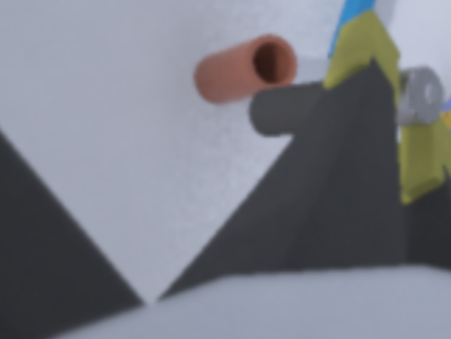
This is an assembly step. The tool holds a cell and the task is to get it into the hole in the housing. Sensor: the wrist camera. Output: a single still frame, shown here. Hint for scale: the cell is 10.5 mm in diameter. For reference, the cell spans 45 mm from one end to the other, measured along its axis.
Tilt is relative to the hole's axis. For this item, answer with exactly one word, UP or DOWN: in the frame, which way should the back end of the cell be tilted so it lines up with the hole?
UP
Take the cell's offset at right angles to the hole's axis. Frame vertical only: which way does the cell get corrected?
Toward the top
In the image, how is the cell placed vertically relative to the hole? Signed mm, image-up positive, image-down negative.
-11.0 mm
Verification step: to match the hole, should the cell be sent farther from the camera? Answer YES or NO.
YES
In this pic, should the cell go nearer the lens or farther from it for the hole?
Farther
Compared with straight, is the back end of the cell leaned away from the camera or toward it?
Away from the camera
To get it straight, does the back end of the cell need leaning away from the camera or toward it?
Toward the camera
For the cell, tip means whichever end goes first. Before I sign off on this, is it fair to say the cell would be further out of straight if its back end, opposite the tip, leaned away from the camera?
Yes
